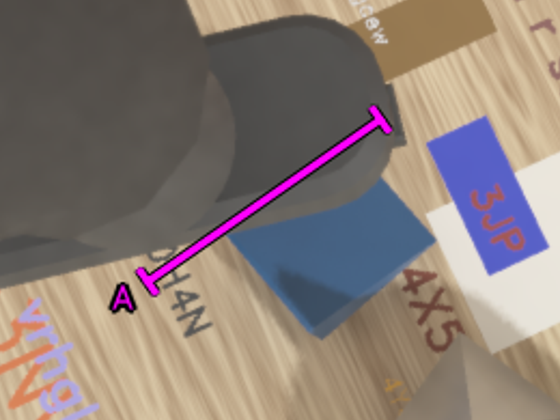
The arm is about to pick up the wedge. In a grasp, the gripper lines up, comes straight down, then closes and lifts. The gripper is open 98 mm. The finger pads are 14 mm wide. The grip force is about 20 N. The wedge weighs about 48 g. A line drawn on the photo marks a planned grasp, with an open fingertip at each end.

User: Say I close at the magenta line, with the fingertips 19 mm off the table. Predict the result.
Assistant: It slips out as the fingers close.
